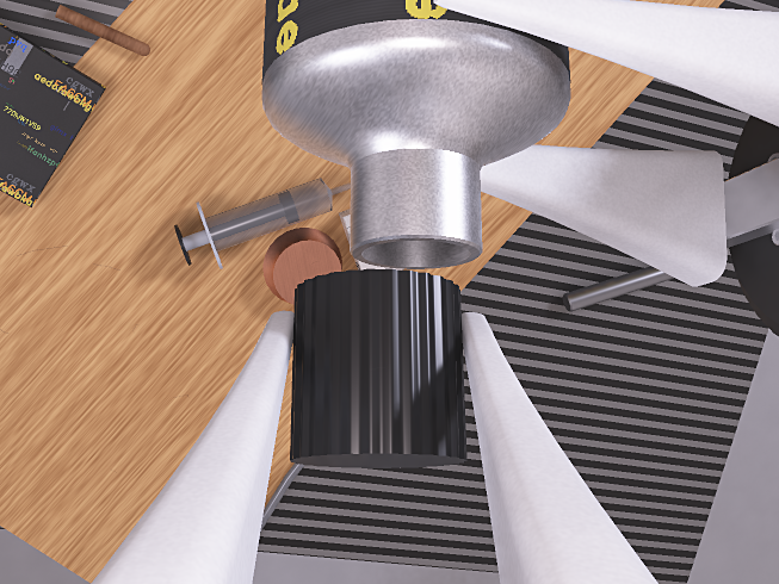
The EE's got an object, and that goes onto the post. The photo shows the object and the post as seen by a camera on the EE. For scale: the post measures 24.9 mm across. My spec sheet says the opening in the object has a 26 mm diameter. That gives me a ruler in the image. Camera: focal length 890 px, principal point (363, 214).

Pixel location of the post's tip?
(415, 254)
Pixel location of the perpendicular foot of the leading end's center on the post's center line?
(416, 291)
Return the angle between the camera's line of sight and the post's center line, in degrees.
76°
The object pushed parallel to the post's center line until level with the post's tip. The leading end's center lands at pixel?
(377, 255)
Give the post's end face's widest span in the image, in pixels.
127 px
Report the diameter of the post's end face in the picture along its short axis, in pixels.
31 px
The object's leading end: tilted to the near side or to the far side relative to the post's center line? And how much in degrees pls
far side, 3°
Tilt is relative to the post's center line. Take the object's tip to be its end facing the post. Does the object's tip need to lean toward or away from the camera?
It needs to lean toward the camera.
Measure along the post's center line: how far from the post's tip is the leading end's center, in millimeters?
7.1 mm
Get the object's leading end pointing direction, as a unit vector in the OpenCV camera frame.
[0.00, -0.94, 0.34]
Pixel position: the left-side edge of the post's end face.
(352, 254)
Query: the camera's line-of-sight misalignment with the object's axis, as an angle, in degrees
75°
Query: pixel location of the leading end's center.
(377, 292)
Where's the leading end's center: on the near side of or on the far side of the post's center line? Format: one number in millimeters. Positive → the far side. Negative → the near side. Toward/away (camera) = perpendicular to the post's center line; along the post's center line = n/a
+0.9
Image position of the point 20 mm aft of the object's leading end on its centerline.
(377, 400)
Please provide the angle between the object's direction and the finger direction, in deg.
50°
